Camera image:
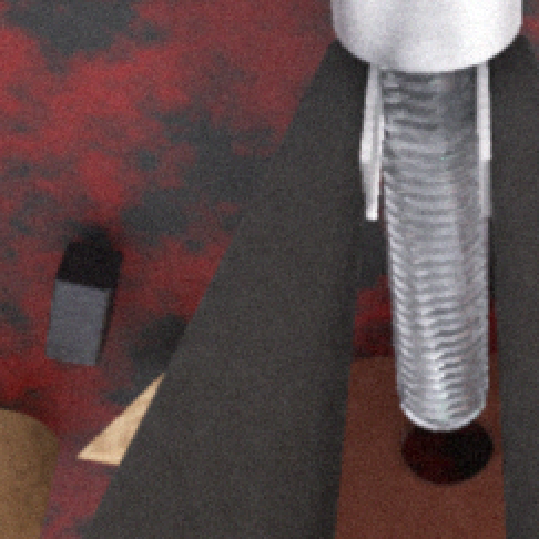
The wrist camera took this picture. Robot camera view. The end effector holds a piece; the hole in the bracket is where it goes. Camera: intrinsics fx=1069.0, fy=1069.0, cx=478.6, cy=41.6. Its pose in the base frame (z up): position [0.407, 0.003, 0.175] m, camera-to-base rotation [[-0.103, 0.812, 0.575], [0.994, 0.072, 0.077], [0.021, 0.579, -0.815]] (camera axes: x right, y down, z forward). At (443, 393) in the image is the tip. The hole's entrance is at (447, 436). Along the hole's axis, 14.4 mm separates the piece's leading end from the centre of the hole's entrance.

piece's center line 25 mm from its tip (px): (440, 318)
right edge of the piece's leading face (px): (484, 391)
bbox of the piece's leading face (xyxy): [402, 360, 484, 429]
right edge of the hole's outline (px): (494, 433)
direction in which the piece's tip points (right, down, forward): [0.01, 0.81, 0.58]
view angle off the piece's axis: 36 deg
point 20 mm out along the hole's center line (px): (445, 380)
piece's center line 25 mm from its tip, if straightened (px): (440, 318)
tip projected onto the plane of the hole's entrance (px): (444, 433)
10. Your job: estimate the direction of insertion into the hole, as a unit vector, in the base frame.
[0.99, 0.11, 0.00]
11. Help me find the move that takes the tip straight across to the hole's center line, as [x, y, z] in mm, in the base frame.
[-0.1, 0.6, 0.8]
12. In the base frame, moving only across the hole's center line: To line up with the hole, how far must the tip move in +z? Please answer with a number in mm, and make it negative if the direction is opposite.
1
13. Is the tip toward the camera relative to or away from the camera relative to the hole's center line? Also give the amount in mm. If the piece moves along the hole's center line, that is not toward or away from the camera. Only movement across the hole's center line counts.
1 mm away
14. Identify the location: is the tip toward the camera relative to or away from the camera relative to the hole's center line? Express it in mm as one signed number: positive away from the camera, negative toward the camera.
1
